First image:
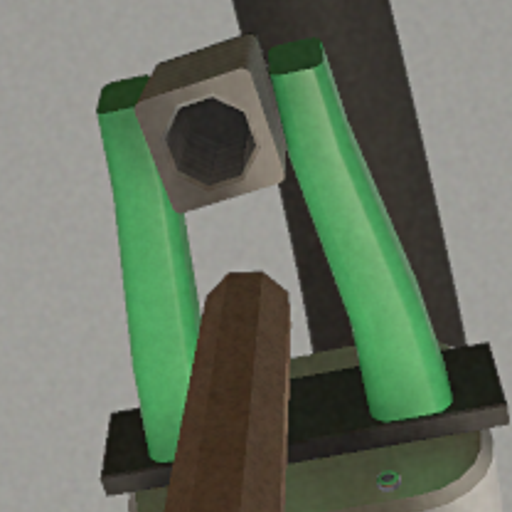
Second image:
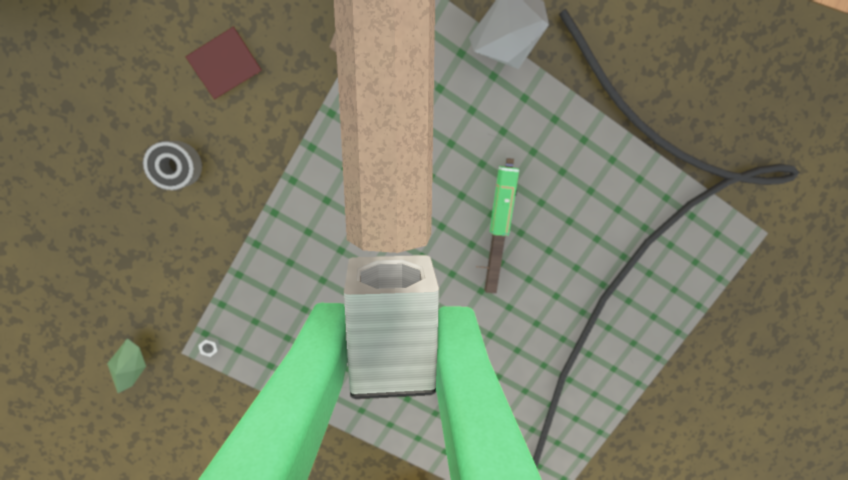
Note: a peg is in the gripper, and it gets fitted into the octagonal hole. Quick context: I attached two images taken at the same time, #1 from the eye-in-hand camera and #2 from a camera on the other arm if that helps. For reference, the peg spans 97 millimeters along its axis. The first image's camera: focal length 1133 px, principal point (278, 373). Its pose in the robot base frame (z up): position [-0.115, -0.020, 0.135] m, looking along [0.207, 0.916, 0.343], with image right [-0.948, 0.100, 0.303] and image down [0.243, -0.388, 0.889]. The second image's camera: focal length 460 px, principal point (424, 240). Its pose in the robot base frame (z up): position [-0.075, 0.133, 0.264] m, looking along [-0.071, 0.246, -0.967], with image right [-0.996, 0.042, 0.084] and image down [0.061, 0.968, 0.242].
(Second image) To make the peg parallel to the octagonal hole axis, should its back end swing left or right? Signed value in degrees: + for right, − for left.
0.0
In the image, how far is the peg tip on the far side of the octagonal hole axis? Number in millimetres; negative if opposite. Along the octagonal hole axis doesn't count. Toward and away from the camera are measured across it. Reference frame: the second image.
-23
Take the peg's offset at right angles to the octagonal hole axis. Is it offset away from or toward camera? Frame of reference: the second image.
Toward
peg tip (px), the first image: (248, 310)
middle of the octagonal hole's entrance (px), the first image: (210, 143)
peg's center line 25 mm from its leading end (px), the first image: (240, 386)
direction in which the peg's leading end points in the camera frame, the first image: [0.03, -0.48, 0.88]
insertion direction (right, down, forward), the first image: [0.03, -0.48, 0.88]
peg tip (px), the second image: (389, 236)
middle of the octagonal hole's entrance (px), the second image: (390, 273)
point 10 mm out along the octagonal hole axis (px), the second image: (389, 232)
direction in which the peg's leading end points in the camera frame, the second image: [-0.01, 0.94, 0.35]
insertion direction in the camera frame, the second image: [-0.01, 0.94, 0.35]
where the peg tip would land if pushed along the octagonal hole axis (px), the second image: (391, 326)
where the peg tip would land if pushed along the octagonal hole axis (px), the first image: (253, 267)
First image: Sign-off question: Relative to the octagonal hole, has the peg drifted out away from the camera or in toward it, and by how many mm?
Out away from the camera, 20 mm
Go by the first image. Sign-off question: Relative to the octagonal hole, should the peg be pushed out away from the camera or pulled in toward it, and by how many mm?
In toward the camera, 20 mm
